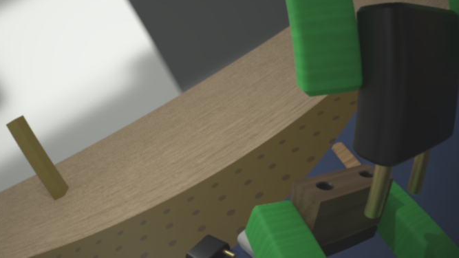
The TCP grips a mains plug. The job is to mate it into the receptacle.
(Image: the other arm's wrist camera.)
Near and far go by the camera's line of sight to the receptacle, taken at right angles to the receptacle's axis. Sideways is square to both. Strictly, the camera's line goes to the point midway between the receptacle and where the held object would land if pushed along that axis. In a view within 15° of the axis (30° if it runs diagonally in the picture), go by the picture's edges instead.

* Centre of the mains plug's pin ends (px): [394, 203]
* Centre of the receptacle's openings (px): [347, 179]
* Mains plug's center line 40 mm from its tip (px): [415, 37]
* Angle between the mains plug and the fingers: 5°
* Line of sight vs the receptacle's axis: 67°
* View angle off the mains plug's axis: 62°
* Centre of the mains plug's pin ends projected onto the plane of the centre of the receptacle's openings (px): [393, 206]
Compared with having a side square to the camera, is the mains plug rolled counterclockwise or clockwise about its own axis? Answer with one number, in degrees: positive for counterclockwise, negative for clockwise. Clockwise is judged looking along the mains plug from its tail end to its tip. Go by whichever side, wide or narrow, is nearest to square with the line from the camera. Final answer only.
-31
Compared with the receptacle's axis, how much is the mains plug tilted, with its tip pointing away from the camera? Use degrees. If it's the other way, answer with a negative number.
3
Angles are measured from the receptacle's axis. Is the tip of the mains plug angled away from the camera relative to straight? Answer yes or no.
yes
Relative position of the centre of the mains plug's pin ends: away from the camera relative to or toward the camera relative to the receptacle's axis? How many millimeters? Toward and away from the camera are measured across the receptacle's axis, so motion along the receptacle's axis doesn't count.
Toward, 10.9 mm
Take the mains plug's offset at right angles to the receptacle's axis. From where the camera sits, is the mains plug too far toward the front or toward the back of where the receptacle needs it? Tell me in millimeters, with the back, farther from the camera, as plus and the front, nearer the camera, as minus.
-10.9 mm
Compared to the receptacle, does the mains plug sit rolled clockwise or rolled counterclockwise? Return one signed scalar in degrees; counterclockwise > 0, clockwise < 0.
-1
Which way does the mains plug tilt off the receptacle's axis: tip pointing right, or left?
Right
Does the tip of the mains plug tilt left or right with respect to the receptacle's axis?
Right
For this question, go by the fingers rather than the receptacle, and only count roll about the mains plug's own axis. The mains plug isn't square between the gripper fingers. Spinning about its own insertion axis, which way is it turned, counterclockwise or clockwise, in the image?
counterclockwise
